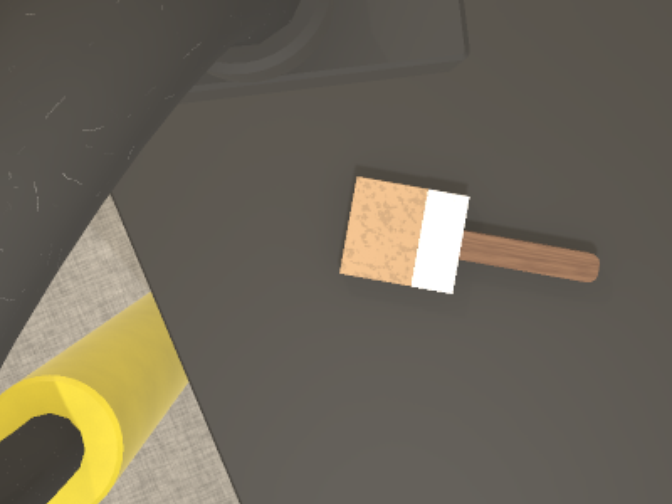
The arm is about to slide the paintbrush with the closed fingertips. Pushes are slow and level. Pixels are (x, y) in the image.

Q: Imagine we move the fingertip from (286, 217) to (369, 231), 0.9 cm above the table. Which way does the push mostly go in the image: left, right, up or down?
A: right

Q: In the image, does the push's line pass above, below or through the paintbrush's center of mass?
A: Through it

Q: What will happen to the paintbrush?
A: It slides along with almost no turn.
